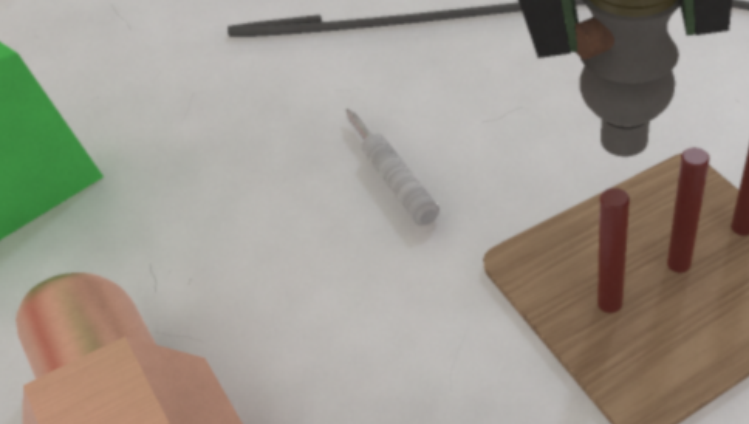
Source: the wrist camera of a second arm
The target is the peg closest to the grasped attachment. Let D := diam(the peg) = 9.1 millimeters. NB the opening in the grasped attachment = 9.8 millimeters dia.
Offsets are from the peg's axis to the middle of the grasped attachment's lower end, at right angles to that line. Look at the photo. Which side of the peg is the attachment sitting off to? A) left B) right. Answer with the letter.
B
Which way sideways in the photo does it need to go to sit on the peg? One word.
left
